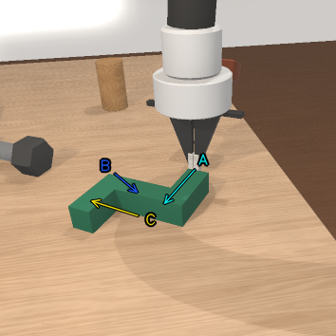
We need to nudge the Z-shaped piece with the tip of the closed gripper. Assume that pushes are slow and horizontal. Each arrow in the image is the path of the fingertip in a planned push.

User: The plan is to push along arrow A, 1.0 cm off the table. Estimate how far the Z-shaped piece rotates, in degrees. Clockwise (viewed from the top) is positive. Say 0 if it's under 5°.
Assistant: 22
